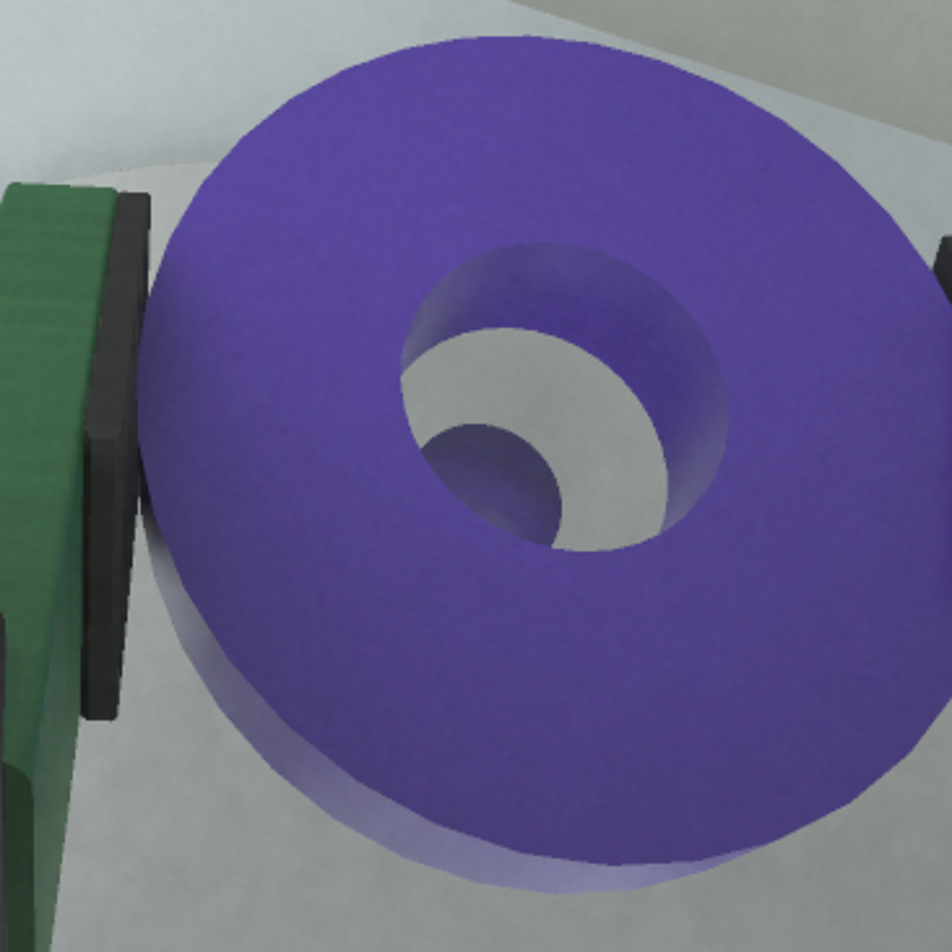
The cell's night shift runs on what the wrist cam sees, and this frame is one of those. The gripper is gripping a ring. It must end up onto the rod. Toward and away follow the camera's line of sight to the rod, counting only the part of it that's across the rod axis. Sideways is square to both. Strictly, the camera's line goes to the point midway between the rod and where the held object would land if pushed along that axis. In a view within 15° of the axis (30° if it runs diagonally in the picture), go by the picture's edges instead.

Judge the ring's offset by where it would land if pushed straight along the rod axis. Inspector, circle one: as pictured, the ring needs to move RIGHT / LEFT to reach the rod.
Left

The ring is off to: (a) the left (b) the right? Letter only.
b

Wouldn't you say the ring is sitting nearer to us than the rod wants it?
Yes

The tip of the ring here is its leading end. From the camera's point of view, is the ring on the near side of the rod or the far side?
The near side.

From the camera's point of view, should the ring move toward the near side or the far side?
Toward the far side.
